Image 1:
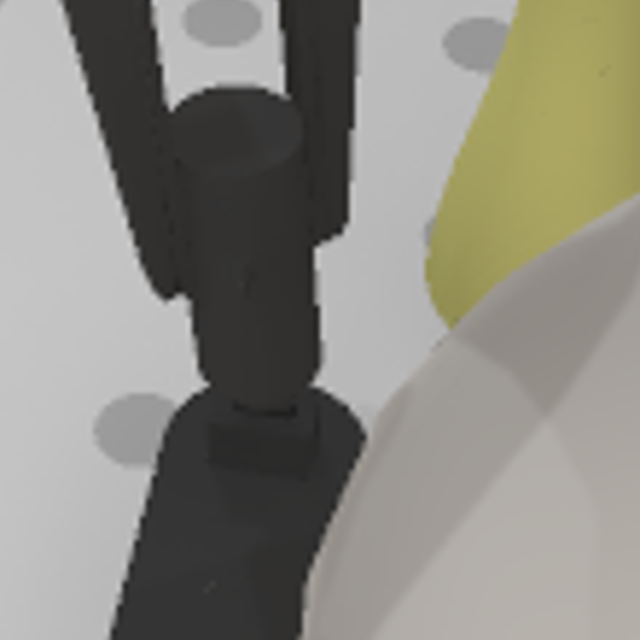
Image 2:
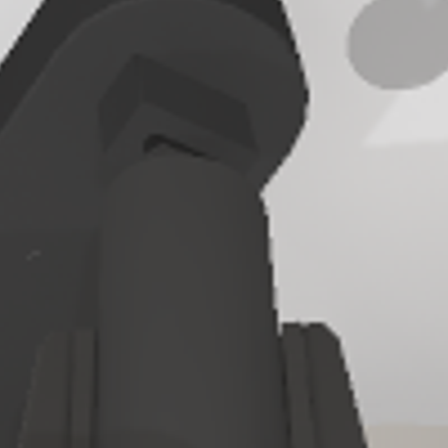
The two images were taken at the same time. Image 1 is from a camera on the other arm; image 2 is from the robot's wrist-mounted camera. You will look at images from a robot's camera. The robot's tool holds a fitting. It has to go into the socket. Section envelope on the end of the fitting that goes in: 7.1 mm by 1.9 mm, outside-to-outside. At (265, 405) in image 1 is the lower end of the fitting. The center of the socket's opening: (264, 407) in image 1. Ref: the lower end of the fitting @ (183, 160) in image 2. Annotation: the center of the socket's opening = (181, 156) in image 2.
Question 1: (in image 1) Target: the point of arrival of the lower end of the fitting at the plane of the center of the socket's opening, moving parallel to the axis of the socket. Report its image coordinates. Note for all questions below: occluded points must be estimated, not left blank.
(265, 407)

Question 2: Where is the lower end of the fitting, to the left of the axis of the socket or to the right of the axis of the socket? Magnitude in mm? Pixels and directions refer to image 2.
right, 0.1 mm

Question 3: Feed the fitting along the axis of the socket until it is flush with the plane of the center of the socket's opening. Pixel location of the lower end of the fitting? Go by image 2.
(182, 157)

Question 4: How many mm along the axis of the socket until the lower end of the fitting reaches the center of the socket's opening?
0.4 mm

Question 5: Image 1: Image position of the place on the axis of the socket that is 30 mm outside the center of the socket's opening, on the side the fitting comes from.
(268, 222)

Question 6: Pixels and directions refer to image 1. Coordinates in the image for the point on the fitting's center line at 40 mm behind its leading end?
(236, 160)

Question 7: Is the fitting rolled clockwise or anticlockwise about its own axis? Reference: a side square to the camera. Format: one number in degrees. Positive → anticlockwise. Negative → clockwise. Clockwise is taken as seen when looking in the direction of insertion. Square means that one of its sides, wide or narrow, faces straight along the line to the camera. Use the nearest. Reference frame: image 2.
-30.2

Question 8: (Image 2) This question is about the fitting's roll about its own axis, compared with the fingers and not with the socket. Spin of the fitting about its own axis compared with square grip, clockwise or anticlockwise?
clockwise

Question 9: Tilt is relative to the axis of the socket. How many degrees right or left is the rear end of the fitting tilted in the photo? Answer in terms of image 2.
5.3° left.

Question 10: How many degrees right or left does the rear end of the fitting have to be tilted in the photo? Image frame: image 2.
5.3° right.

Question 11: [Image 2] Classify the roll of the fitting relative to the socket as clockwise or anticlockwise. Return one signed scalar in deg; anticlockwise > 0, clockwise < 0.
3.4

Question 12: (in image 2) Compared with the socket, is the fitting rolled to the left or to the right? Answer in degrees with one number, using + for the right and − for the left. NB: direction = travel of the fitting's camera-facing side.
-3.4

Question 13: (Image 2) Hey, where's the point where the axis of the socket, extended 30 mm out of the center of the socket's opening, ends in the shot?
(227, 384)

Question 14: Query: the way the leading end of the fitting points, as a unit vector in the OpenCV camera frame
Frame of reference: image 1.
[0.07, 0.61, 0.79]

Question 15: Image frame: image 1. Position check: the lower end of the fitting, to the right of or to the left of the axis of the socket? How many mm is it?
right, 0.1 mm
